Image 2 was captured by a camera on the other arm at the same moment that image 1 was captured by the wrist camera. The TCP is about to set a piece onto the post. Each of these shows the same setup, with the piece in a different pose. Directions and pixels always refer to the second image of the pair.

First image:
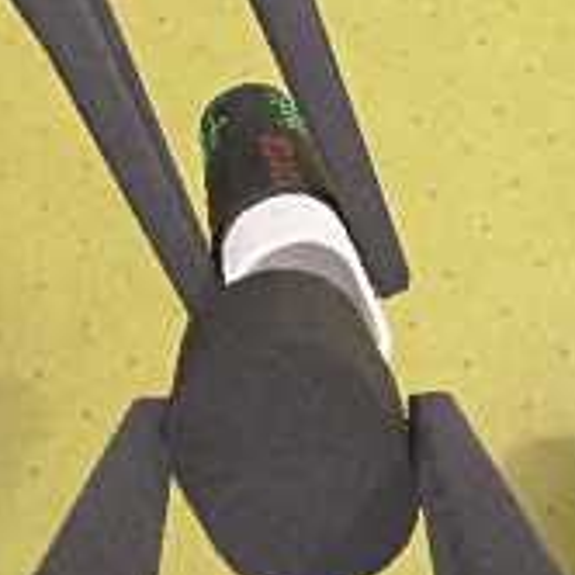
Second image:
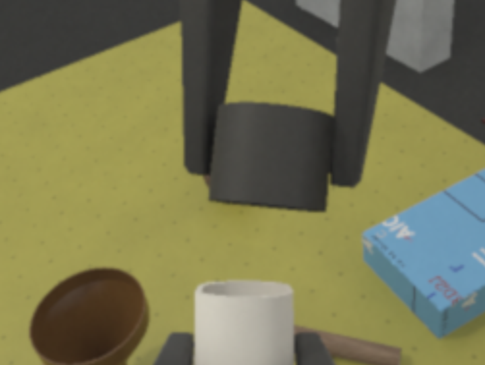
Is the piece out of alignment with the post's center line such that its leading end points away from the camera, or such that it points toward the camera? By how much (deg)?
0°
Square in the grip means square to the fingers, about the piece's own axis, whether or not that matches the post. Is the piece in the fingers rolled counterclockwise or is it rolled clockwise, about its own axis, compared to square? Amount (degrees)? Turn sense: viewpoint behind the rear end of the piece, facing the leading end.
counterclockwise, 26°
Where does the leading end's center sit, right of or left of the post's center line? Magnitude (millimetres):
right, 3.9 mm
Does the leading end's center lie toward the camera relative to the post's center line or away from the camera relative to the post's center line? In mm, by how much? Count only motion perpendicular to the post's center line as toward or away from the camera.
toward, 0.7 mm
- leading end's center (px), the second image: (264, 206)
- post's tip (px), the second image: (244, 288)
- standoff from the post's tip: 15.2 mm

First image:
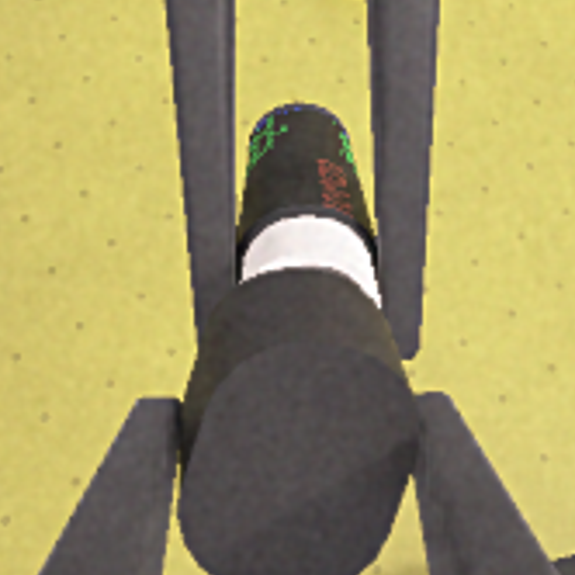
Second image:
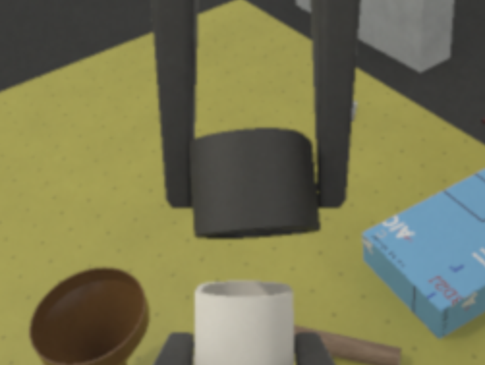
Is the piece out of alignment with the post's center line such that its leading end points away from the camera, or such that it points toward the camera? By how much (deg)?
toward, 5°
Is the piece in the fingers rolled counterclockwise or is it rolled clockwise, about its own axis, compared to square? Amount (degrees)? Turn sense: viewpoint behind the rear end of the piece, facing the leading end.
clockwise, 18°
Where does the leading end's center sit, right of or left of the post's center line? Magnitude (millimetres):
right, 3.0 mm
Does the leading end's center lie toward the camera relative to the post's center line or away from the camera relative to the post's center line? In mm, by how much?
toward, 0.4 mm
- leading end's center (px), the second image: (259, 234)
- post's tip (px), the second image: (244, 288)
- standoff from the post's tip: 10.1 mm

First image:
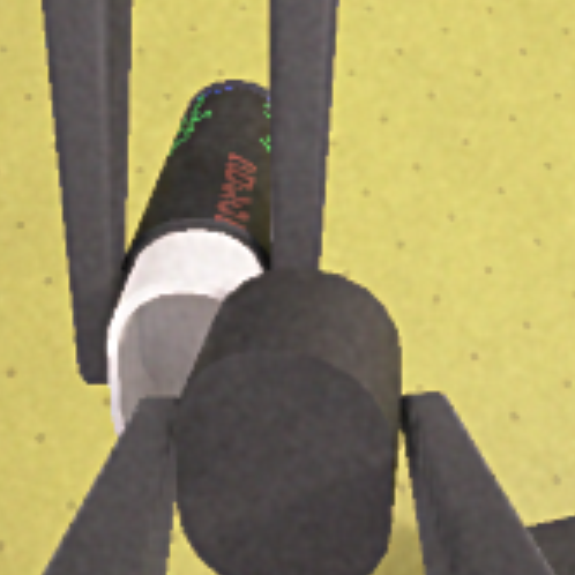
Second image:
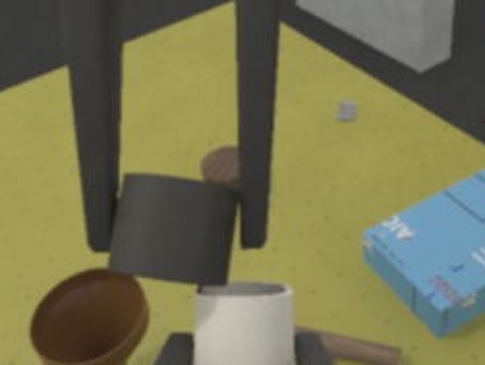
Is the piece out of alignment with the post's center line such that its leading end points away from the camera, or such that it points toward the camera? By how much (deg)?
toward, 4°
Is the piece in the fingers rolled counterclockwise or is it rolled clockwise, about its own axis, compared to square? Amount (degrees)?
0°
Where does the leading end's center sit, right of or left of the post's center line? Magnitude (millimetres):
left, 13.9 mm
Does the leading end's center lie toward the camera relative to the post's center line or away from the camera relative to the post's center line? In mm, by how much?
0.0 mm
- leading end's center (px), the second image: (169, 277)
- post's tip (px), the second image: (244, 288)
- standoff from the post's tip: 2.1 mm
